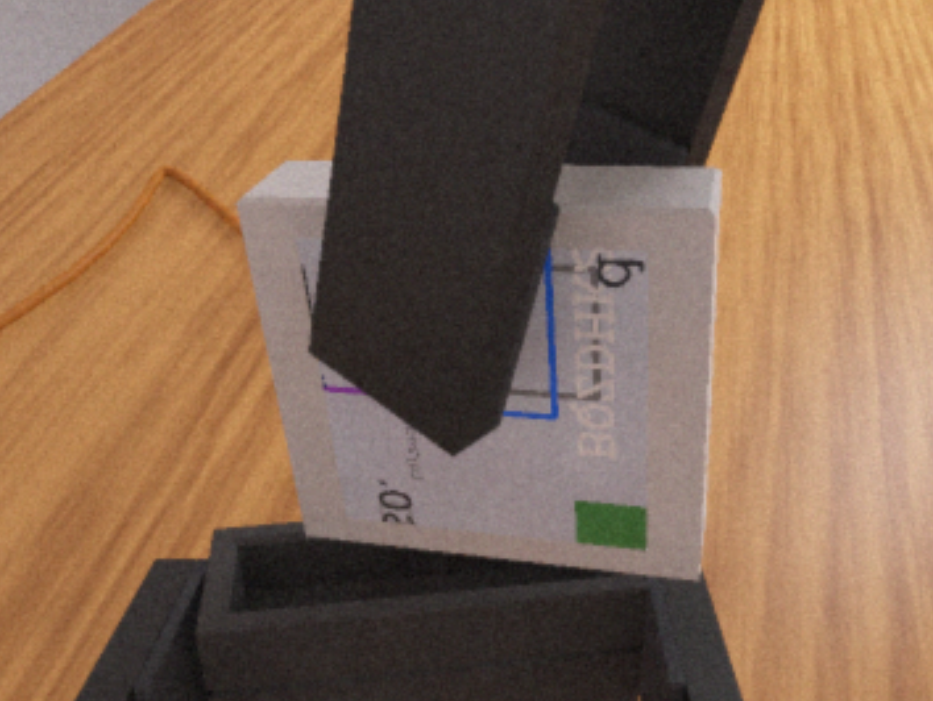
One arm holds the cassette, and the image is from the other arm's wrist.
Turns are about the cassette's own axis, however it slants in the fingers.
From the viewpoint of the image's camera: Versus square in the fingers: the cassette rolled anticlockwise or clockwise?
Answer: anticlockwise
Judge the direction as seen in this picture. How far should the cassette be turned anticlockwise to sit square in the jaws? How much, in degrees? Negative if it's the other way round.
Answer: -24
